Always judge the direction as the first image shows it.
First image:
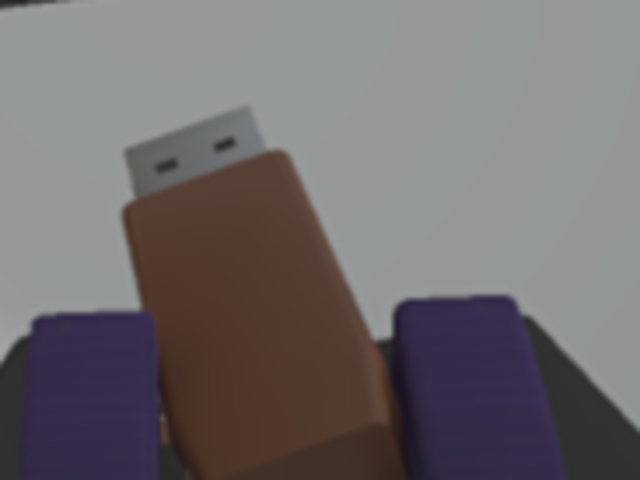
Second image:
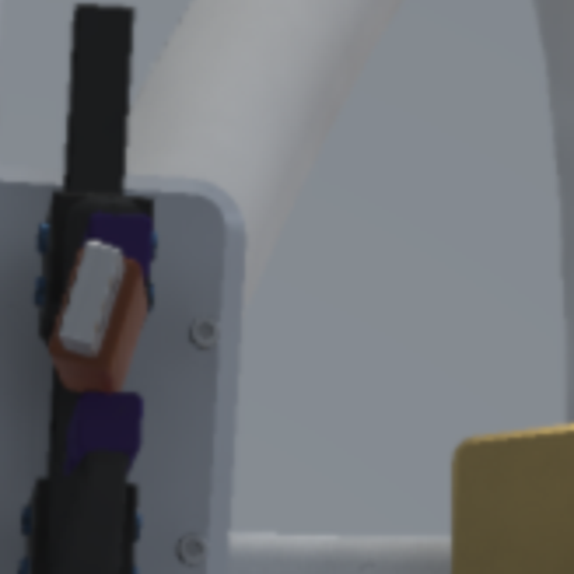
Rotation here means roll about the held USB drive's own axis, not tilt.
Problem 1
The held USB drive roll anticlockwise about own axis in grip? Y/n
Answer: yes
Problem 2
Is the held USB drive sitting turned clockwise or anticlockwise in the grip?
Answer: anticlockwise
